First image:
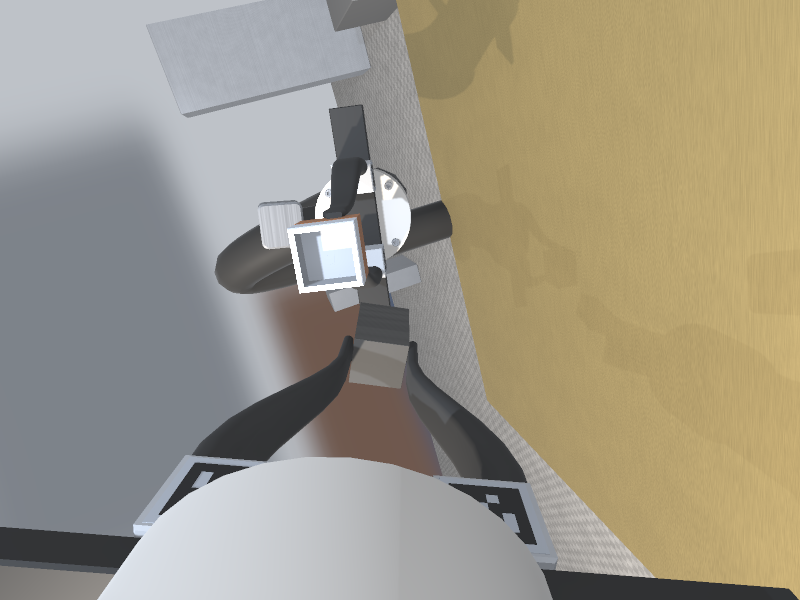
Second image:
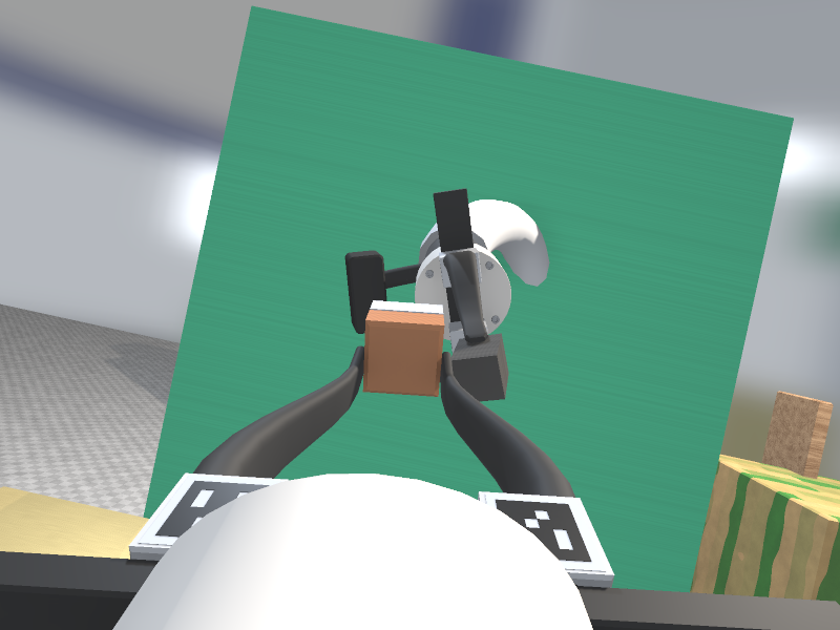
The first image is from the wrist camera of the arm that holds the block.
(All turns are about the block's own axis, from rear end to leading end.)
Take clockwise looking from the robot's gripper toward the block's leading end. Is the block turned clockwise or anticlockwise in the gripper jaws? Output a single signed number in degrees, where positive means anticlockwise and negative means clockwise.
-4
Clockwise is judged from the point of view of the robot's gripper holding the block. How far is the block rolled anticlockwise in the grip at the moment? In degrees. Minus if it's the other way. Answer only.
-4
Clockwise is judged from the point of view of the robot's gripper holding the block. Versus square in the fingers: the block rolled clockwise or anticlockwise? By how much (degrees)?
Clockwise, 4 deg
